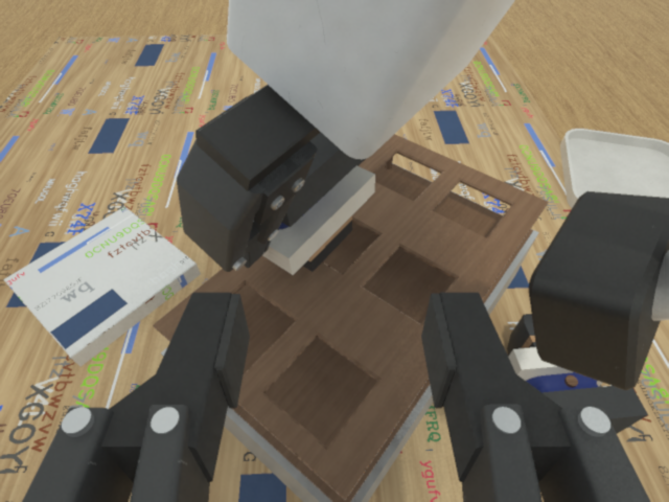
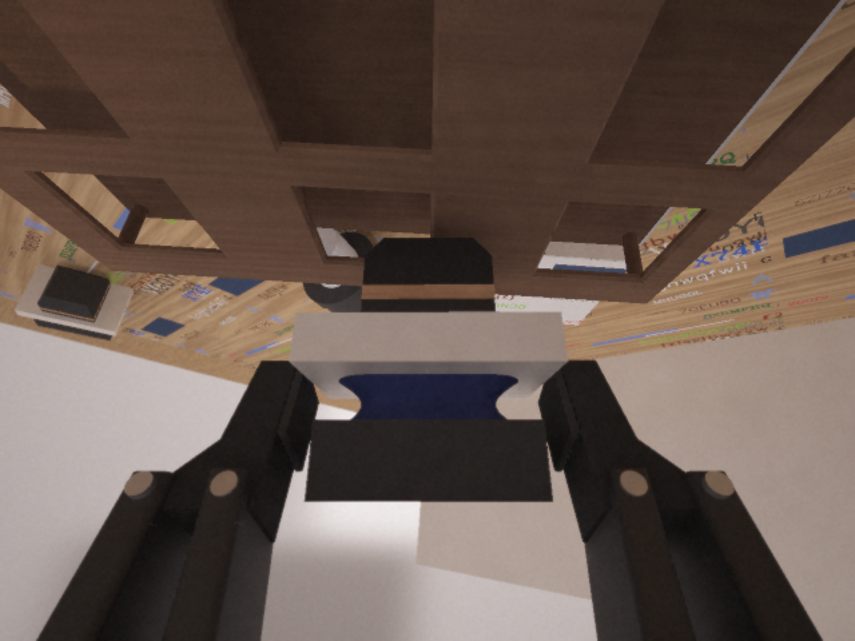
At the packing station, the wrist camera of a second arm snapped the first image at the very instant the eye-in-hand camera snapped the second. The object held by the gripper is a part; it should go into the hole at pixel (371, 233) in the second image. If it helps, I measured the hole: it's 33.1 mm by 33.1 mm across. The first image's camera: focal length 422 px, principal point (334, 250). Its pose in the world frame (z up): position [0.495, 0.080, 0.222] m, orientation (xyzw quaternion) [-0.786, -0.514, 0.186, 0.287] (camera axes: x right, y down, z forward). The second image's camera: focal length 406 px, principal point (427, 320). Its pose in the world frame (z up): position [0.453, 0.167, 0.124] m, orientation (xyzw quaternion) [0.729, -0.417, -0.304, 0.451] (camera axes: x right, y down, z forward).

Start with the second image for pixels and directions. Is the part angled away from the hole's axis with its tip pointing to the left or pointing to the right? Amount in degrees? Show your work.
Tip at (428, 260)
50 mm back along its center line: (428, 444)
If it were straight, that would be at (414, 443)
The difference has a component of 15.1 px to the right
At about 4.24 px/mm, that's 15.1 / 4.24 = 3.6 mm
Its tail end leans asin(3.6 / 50) = 4° that way, so its tip points to the left
So: left, 4°

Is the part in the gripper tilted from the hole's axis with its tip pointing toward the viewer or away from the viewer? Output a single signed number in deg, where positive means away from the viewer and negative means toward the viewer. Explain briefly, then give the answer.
If it were straight, the part would be seen about 57° from end-on
It's seen about 59° from end-on
Its tail end leans 59 - 57 = 2° away from the viewer, so its tip points toward the viewer
So: -2

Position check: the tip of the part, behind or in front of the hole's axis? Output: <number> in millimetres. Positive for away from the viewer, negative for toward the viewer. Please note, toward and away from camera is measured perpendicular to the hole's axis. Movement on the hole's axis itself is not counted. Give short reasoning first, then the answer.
The second image: tip at (428, 260), hole at (371, 233)
The first image: tip at (310, 245), hole at (336, 237)
Let g be the gap along the axis, d the offset away from the second image's camera, and s the offset to the right in the second image
s ≈ 16.8 mm
In the second image it looks 4.6 mm out along the axis: 0.82 g + 0.57 d - 0.05 s = 4.6
In the first image it looks -13.2 mm across the axis (right is positive): -0.71 d - 0.71 s = -13.2
Solving: g = 5.4 mm, d = 1.8 mm
So: 1.8
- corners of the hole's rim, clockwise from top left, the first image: (292, 241), (331, 206), (380, 233), (342, 272)
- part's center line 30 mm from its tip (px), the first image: (302, 203)
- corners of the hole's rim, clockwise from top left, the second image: (295, 188), (430, 196), (429, 268), (325, 262)
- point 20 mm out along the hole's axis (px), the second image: (361, 296)
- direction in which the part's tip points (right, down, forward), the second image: [0.00, -0.92, 0.38]
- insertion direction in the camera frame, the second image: [0.07, -0.91, 0.41]
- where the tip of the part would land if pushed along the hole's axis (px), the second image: (429, 245)
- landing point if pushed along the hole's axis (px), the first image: (310, 252)
